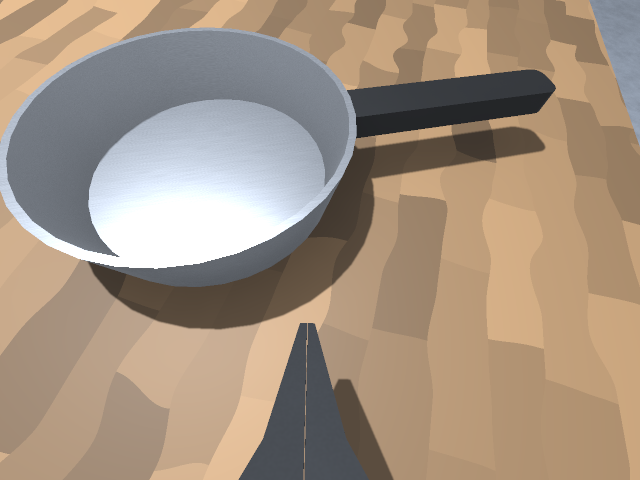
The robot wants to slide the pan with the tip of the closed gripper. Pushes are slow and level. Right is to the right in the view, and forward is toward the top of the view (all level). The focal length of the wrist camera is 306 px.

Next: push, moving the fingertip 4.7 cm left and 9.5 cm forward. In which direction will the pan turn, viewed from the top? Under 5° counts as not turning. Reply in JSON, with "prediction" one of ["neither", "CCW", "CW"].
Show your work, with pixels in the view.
The push goes from (306, 344) to (212, 135).
In the view, it goes mostly up.
The center of mass is at (223, 156). Projected to the push's height, it's at (211, 121).
The push's line passes through the center of mass.
Pushing up, through the center of mass, slides it with almost no turn.
Answer: {"prediction": "neither"}

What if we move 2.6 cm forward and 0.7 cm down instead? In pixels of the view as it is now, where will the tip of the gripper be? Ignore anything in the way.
(308, 279)

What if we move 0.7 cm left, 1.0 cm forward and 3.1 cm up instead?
(279, 278)
